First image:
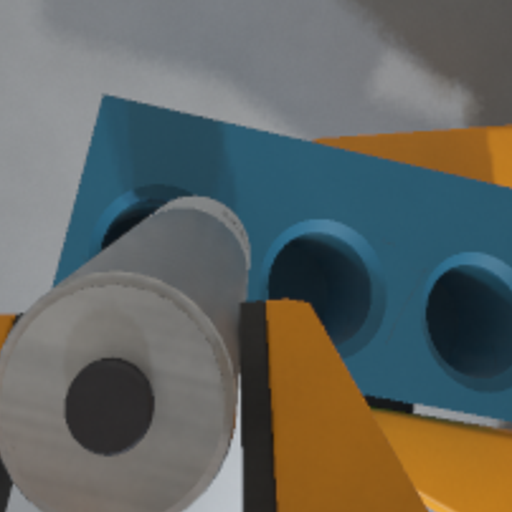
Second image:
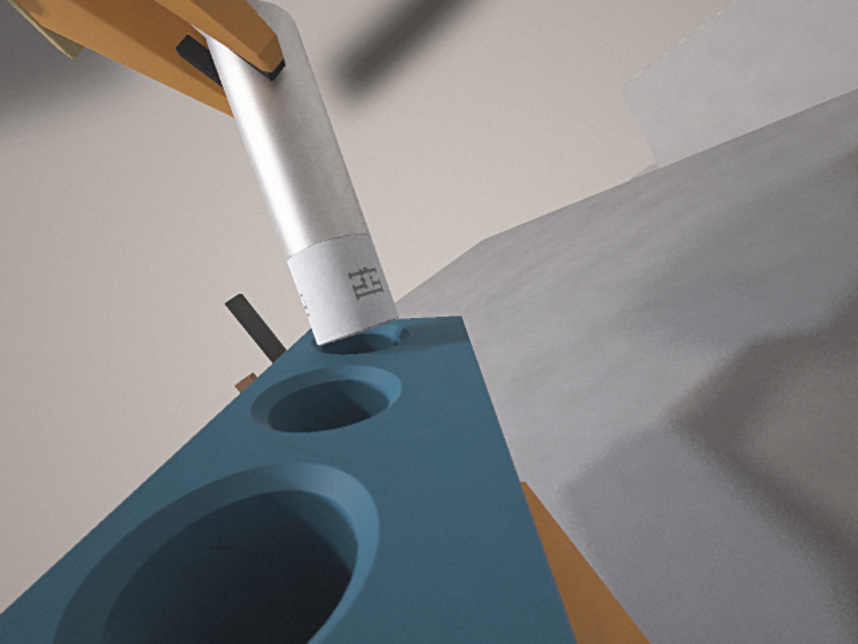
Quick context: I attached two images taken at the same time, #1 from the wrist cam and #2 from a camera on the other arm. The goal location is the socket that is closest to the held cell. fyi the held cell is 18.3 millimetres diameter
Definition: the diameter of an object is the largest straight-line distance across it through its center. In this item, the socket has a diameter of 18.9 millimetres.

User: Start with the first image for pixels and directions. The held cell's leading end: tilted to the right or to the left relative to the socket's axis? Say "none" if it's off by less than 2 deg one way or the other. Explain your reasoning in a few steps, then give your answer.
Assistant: Leading end at (194, 252)
50 mm back along its center line: (144, 342)
If it were straight, that would be at (273, 211)
The difference has a component of 122.2 px to the left
At about 10.18 px/mm, that's 122.2 / 10.18 = 12.0 mm
Its tail end leans asin(12.0 / 50) = 14° that way, so its leading end points to the right
So: right
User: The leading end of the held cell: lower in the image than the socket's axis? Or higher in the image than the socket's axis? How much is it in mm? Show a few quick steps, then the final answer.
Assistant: Leading end at (194, 252), socket at (158, 253)
Gap along the axis ≈ 3.0 mm
Pushed straight in, it lands at (191, 254)
Its miss has a component of 0.2 px toward the bottom of the picture
Scale that way ≈ 6.26 px/mm
Offset = 0.2 / 6.26 = 0.0 mm
So: 0.0 mm
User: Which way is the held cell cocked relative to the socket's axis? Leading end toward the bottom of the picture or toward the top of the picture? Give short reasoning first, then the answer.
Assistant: Leading end at (194, 252)
50 mm back along its center line: (144, 342)
If it were straight, that would be at (273, 211)
The difference has a component of 130.8 px toward the bottom of the picture
At about 10.91 px/mm, that's 130.8 / 10.91 = 12.0 mm
Its tail end leans asin(12.0 / 50) = 14° that way, so its leading end points toward the top of the picture
So: up
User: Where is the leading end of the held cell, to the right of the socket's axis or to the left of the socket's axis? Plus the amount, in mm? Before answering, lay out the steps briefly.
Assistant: Leading end at (194, 252), socket at (158, 253)
Gap along the axis ≈ 3.0 mm
Pushed straight in, it lands at (191, 254)
Its miss has a component of 33.2 px to the right
Scale that way ≈ 5.96 px/mm
Offset = 33.2 / 5.96 = 5.6 mm
So: 5.6 mm right
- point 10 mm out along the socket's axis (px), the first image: (165, 248)
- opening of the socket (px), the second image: (361, 337)
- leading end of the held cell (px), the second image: (359, 331)
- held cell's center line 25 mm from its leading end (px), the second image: (320, 221)
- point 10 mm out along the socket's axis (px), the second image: (356, 295)
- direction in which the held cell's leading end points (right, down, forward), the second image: [0.33, 0.94, 0.06]
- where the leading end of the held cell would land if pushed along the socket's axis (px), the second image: (361, 344)
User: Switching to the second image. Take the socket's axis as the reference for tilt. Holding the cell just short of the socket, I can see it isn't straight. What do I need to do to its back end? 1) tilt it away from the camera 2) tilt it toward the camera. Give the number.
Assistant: 2
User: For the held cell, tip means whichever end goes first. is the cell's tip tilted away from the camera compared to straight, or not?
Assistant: no
